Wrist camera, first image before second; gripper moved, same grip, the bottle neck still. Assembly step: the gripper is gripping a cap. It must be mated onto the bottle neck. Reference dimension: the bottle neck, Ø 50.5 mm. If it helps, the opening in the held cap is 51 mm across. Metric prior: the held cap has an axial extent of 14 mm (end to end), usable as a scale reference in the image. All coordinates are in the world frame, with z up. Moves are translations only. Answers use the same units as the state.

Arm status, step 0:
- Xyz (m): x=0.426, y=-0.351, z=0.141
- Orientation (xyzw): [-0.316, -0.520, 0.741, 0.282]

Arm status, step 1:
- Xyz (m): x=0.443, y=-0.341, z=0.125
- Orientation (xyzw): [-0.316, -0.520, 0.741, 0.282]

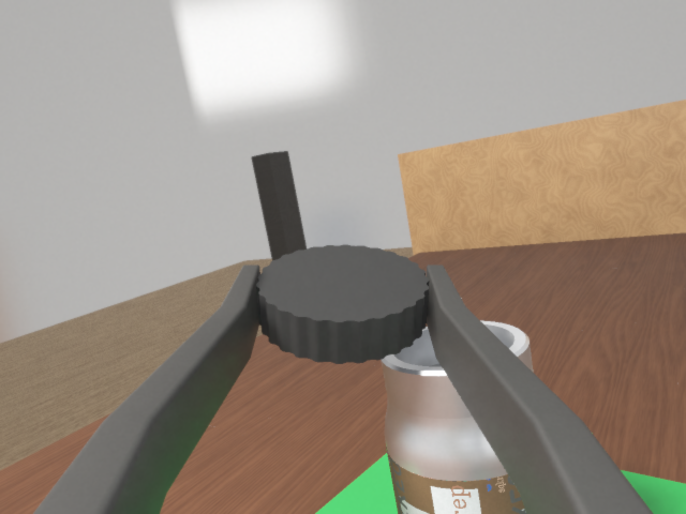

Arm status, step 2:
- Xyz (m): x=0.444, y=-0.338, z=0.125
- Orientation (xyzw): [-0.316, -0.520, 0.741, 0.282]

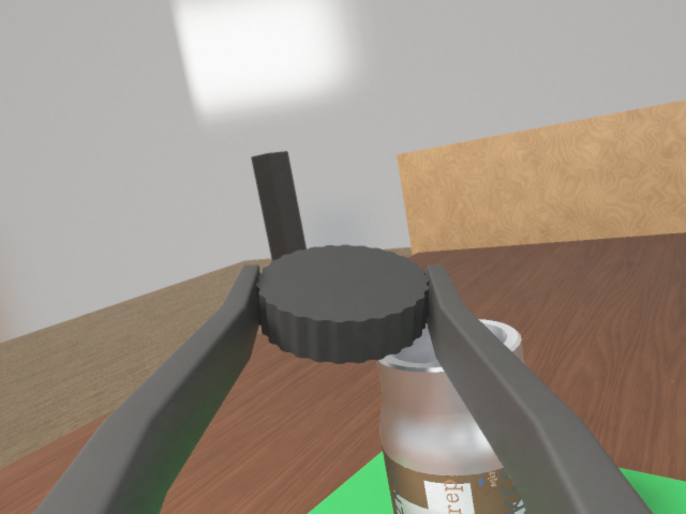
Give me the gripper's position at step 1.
x=0.443, y=-0.341, z=0.125
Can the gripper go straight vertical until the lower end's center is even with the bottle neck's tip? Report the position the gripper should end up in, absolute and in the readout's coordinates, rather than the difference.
x=0.444, y=-0.338, z=0.109
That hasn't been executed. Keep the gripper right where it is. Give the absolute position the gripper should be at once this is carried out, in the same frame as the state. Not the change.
x=0.444, y=-0.338, z=0.125
